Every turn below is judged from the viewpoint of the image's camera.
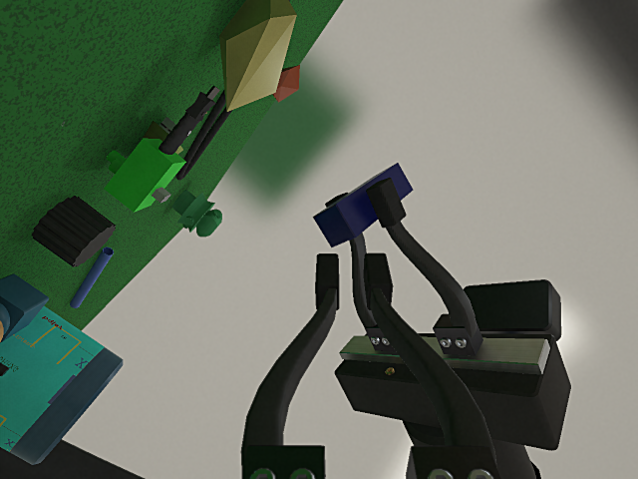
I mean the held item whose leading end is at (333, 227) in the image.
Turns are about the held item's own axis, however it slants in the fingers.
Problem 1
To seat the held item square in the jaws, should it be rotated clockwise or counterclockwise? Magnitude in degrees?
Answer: clockwise, 8°
